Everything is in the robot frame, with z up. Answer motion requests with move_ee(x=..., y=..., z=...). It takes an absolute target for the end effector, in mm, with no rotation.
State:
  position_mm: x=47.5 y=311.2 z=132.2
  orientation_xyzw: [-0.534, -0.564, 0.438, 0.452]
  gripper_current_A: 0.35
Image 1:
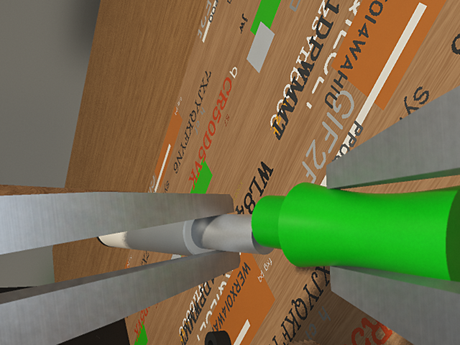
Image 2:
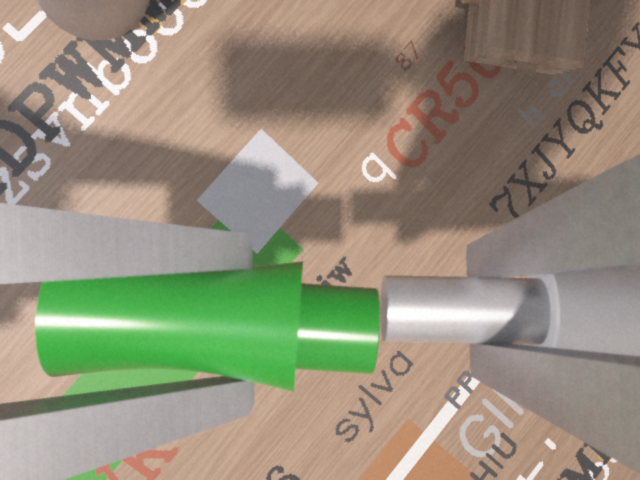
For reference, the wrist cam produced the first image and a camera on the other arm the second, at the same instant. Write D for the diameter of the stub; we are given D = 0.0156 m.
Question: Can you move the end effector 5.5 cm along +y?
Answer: move_ee(x=47.5, y=366.2, z=132.2)
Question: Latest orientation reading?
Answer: [-0.534, -0.564, 0.438, 0.452]
